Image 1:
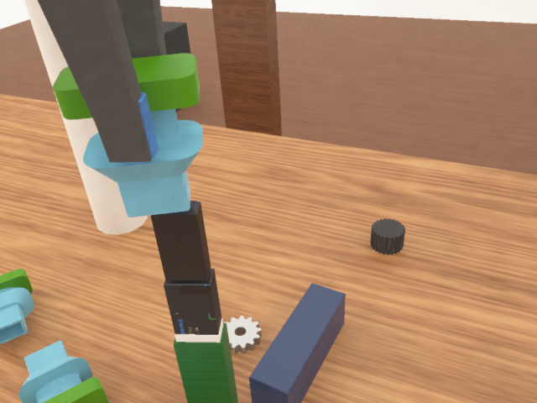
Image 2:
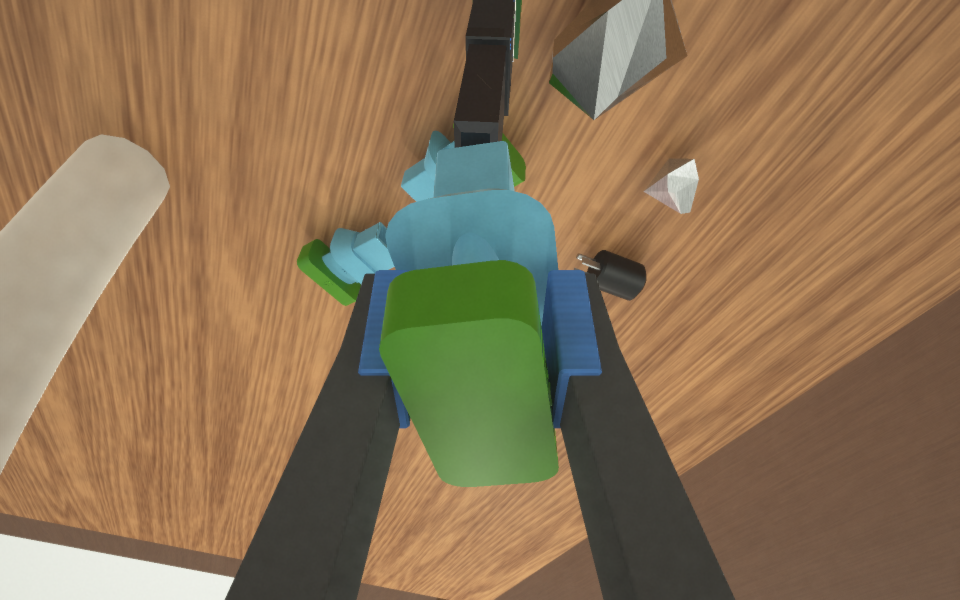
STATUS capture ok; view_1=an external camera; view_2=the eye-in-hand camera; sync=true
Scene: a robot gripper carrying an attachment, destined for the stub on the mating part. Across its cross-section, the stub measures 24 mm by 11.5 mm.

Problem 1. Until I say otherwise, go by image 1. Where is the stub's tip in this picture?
[175, 205]

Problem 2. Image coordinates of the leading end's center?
[159, 203]

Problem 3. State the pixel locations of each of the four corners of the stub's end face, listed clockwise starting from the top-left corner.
[157, 201], [195, 200], [192, 208], [154, 209]

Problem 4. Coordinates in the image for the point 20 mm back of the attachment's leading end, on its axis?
[151, 170]

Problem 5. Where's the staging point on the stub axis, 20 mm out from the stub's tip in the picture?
[168, 171]

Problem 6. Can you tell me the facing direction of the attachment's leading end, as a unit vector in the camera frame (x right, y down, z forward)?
[0.07, 0.78, 0.62]

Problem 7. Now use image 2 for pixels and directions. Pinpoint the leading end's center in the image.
[481, 193]

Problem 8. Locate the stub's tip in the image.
[475, 165]

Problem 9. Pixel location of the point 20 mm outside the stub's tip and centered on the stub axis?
[469, 212]

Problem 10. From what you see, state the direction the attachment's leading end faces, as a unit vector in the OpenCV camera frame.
[0.00, -0.74, 0.68]

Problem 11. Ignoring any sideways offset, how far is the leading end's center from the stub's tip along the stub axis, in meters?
0.0023 m

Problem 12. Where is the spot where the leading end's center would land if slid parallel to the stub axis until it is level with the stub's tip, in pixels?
[481, 188]

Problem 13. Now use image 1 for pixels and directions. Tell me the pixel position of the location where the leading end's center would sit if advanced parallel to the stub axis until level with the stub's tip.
[160, 206]

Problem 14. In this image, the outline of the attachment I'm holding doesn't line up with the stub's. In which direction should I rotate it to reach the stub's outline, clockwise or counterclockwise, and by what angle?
Clockwise, 9.5°.

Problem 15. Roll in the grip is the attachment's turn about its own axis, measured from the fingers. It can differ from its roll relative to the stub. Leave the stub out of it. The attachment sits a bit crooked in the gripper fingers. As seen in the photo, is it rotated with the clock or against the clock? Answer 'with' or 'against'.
against

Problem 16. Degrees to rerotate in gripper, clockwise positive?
+9.5°

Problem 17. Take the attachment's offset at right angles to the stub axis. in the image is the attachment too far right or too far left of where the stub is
too far left

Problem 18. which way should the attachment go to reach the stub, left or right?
right

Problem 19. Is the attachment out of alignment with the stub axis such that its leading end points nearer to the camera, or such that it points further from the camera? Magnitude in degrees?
Further, 4.1°

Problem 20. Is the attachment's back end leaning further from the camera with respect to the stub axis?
No
